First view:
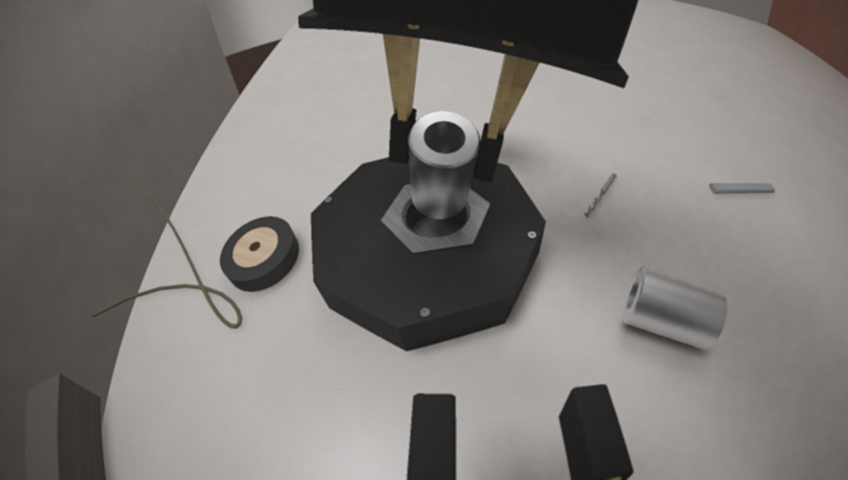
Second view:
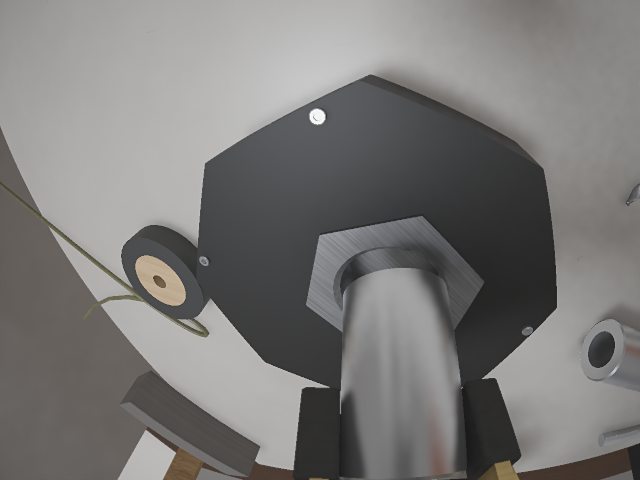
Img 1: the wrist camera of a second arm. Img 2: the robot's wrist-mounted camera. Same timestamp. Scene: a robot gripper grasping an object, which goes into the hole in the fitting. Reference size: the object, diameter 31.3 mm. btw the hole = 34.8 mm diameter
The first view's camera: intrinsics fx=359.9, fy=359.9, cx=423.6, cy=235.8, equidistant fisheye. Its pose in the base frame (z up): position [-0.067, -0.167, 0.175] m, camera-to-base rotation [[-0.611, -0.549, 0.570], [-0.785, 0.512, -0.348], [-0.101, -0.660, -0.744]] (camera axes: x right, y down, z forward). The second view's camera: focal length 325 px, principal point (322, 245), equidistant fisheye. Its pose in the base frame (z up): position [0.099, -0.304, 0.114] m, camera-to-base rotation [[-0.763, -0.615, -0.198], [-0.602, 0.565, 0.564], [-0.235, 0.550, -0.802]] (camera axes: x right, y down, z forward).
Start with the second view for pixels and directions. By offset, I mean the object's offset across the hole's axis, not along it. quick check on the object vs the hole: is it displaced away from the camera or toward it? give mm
toward the camera, 7 mm

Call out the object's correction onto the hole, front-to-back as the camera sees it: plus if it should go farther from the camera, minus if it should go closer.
+7 mm

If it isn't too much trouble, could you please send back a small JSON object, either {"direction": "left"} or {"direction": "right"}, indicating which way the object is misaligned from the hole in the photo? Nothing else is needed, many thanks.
{"direction": "right"}

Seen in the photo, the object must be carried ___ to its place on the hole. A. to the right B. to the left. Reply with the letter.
B

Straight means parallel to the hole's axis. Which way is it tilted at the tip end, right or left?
left

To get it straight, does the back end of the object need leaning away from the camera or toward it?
Toward the camera
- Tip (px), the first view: (439, 193)
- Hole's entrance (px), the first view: (435, 211)
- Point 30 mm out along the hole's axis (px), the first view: (431, 169)
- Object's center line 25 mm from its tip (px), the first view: (441, 169)
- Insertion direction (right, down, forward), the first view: [0.10, 0.66, 0.74]
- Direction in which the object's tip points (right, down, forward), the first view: [-0.01, 0.37, 0.93]
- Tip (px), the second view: (395, 297)
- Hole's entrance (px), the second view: (390, 295)
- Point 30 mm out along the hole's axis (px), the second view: (380, 370)
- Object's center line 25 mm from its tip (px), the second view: (400, 379)
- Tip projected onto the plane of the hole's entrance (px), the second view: (396, 280)
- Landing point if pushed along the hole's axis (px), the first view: (440, 203)
